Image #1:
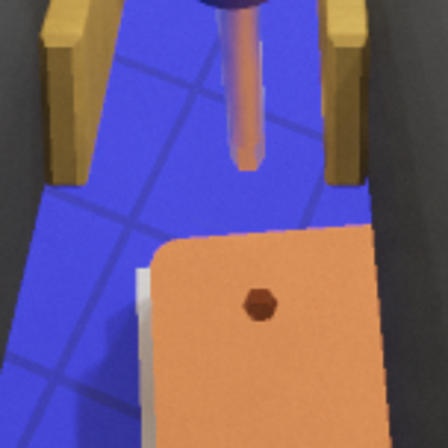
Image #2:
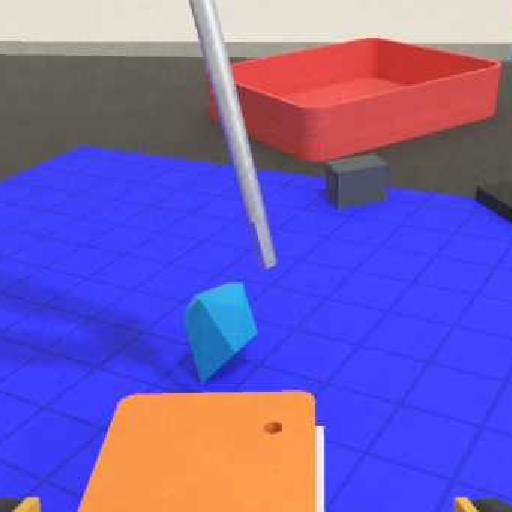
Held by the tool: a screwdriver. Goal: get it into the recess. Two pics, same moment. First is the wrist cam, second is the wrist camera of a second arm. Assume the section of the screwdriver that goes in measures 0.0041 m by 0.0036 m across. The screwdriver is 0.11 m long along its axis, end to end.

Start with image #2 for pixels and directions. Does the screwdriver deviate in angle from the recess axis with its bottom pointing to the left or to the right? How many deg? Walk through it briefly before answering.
Bottom at (268, 265)
30 mm back along its center line: (228, 108)
If it were straight, that would be at (256, 106)
The difference has a component of 28.2 px to the left
At about 5.65 px/mm, that's 28.2 / 5.65 = 5.0 mm
Its rear end leans asin(5.0 / 30) = 10° that way, so its bottom points to the right
Final answer: right, 10 degrees
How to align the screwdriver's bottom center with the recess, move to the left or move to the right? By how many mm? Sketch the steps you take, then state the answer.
Bottom at (268, 265), recess at (273, 427)
Gap along the axis ≈ 40.6 mm
Pushed straight in, it lands at (279, 421)
Its miss has a component of 6.5 px to the right
Scale that way ≈ 4.13 px/mm
Offset = 6.5 / 4.13 = 1.6 mm
Final answer: left, 1.6 mm
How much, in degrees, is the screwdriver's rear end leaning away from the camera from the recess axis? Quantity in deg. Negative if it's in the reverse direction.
+4
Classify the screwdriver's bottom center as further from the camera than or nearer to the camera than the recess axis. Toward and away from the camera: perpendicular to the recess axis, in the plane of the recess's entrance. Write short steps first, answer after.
Image #2: bottom at (268, 265), recess at (273, 427)
Image #1: bottom at (247, 156), recess at (260, 304)
Let g be the gap along the axis, d the offset away from image #2's camera, and s the offset to the right in image #2
s ≈ 1.6 mm
In image #2 it looks 33.1 mm out along the axis: 0.78 g + 0.63 d = 33.1
In image #1 it looks -2.8 mm across the axis (right is positive): -0.97 d - 0.25 s = -2.8
Solving: g = 40.4 mm, d = 2.5 mm
Final answer: further
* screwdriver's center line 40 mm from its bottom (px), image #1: (239, 33)
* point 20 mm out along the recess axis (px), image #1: (265, 241)
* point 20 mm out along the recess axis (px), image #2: (267, 357)
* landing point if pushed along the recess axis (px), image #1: (240, 296)
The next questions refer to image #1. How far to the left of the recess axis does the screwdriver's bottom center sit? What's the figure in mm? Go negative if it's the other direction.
+2.8
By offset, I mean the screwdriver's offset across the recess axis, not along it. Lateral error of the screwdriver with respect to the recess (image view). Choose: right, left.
Left
